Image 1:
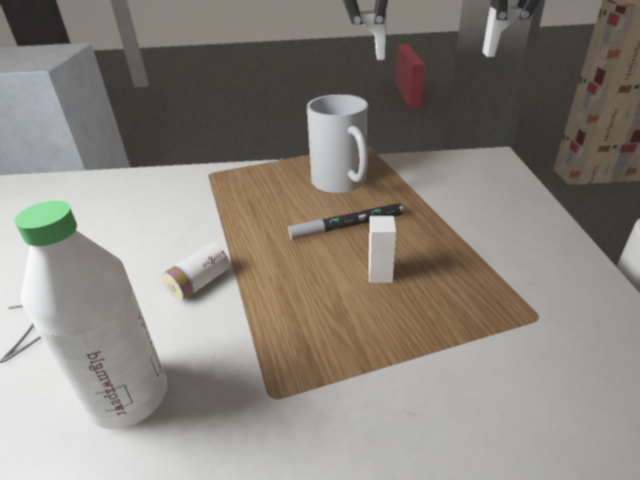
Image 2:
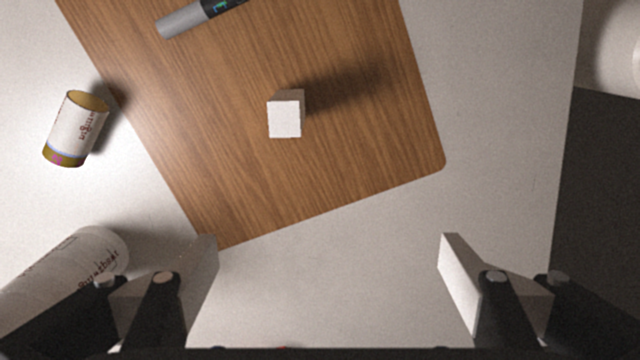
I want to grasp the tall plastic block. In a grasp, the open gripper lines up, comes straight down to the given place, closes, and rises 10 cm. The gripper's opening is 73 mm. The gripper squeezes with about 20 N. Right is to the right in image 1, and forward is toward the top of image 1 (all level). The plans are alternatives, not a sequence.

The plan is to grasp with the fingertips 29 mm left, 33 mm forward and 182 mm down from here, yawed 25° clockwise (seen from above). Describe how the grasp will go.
It slips out as the fingers close.

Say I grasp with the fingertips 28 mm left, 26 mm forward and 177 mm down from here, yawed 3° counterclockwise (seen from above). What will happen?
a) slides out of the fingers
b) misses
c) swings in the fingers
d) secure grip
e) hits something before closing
d

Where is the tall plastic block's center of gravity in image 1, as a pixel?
(381, 250)

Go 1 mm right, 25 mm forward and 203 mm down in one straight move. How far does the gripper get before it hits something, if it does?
About 158 mm

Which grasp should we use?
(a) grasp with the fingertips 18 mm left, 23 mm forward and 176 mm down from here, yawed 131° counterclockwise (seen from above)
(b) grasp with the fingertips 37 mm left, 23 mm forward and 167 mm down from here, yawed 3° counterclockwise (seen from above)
(b)

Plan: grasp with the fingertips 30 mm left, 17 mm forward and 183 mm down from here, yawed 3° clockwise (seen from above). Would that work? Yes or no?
Yes
